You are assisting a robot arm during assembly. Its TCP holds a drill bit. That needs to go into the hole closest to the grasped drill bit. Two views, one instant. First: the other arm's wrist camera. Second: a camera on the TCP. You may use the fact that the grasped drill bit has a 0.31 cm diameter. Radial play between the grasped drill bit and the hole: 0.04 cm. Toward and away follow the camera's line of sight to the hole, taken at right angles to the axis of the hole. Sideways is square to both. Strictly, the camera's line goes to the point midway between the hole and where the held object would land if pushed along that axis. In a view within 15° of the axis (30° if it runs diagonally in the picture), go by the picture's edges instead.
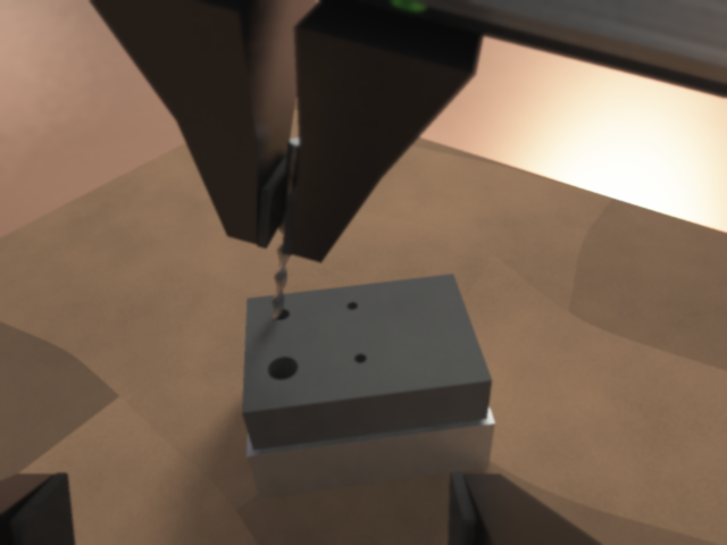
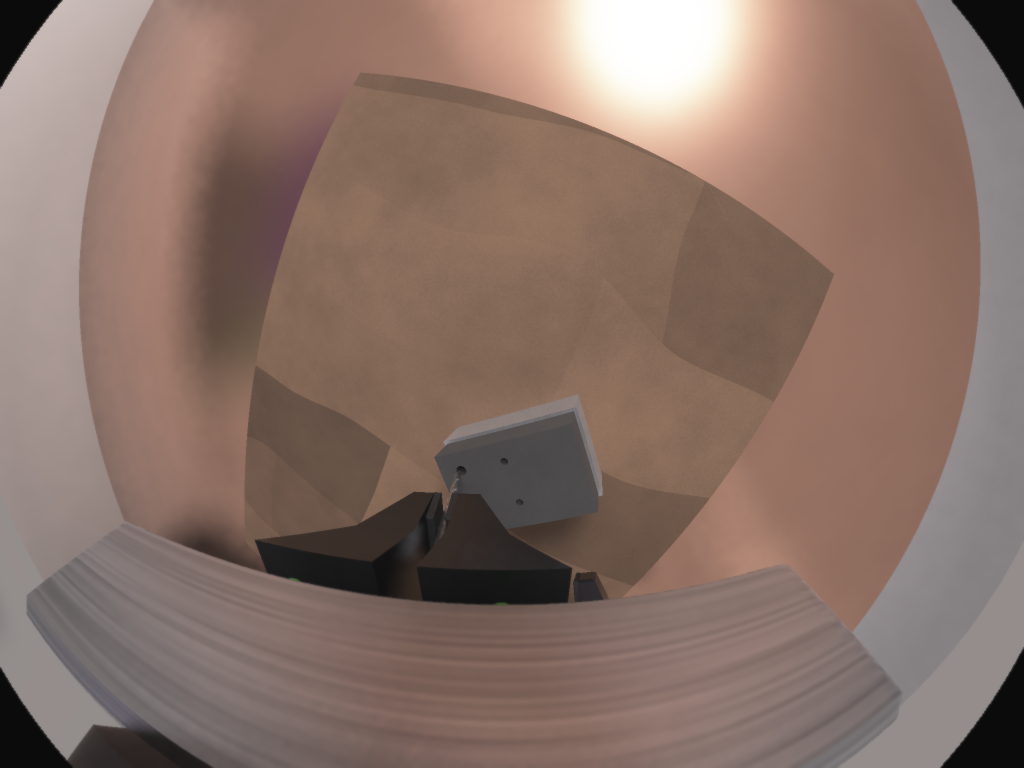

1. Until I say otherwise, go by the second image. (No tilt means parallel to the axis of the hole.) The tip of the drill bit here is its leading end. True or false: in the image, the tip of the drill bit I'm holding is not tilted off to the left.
False
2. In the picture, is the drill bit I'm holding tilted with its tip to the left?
Yes
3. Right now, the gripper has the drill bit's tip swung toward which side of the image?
Left
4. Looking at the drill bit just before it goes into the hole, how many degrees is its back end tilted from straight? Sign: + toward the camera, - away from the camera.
+9°
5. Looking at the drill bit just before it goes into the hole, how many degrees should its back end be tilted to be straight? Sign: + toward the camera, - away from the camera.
-9°
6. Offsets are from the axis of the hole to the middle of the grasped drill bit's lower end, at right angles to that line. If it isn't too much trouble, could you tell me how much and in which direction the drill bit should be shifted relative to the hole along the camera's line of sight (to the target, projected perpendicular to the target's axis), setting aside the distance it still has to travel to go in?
1.7 mm toward the camera
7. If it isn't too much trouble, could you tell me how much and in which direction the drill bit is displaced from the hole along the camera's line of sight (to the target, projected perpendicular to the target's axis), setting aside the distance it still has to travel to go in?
1.7 mm away from the camera
